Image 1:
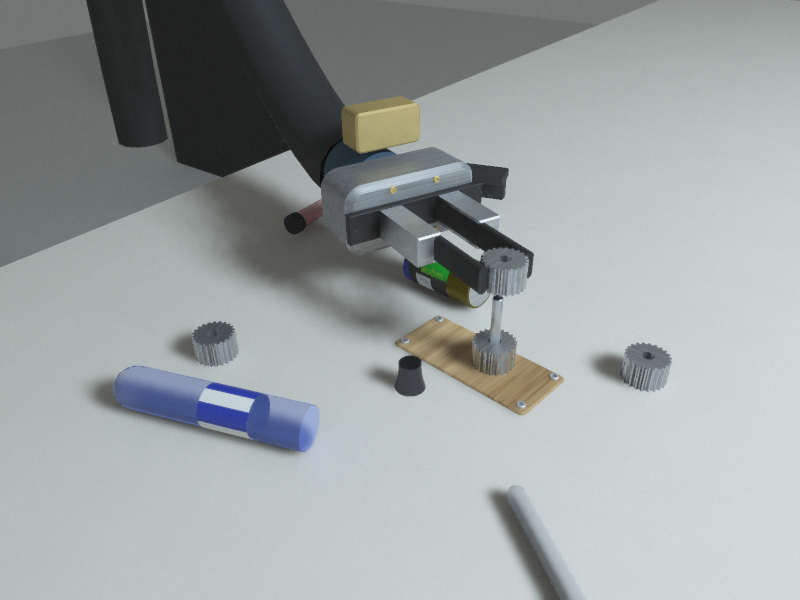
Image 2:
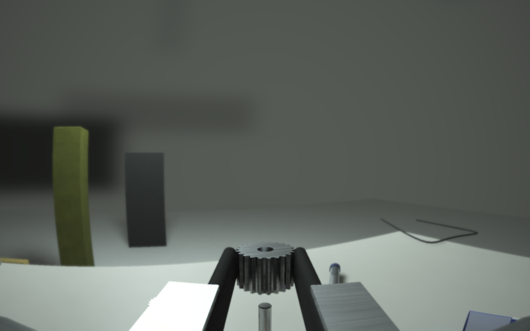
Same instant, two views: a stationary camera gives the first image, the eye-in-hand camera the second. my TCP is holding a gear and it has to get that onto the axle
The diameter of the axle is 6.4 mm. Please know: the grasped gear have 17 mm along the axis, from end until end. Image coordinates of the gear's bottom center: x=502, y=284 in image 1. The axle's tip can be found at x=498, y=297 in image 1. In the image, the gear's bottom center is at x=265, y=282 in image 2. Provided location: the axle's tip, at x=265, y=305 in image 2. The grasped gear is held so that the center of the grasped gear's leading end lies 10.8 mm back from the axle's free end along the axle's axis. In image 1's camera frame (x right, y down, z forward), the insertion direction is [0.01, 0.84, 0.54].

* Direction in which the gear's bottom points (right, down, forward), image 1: [0.01, 0.84, 0.54]
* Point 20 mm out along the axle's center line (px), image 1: x=500, y=268
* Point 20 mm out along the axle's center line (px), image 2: x=265, y=267
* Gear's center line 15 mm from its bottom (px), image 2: x=265, y=253
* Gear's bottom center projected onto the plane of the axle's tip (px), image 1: x=501, y=300
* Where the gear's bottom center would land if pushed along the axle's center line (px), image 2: x=265, y=302

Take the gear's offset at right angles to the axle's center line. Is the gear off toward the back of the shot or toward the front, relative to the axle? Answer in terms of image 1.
Toward the front

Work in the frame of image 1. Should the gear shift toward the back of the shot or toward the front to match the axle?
Toward the back
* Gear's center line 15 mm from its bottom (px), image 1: x=504, y=261
